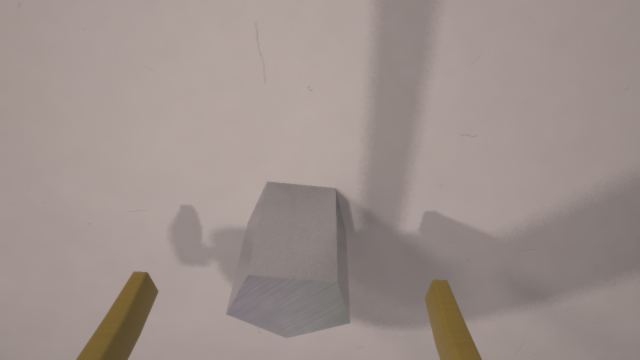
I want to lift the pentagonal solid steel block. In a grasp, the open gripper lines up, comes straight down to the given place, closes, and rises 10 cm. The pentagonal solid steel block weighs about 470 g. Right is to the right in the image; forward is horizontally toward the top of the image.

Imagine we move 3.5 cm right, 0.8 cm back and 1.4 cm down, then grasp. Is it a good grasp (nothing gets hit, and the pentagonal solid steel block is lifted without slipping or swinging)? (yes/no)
no

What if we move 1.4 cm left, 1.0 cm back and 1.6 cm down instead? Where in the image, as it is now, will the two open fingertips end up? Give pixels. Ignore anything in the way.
(142, 259) and (379, 265)

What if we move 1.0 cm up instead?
(141, 309) and (434, 317)
